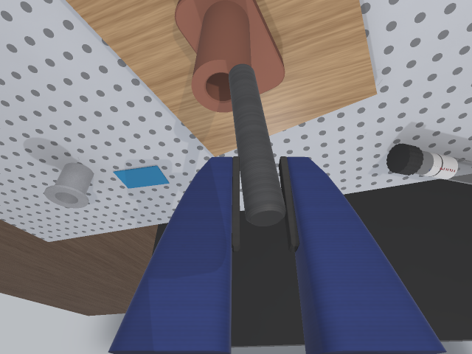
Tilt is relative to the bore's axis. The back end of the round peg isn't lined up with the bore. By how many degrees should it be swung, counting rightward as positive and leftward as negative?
-5°
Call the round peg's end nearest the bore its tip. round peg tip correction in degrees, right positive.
5
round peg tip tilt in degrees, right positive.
-5
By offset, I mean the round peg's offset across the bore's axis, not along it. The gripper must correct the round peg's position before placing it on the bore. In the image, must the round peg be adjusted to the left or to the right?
To the left
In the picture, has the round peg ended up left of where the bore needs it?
No
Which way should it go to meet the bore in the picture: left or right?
Left
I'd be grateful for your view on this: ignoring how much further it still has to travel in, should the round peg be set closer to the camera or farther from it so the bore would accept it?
farther
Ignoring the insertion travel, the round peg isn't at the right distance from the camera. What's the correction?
Move it farther from the camera.
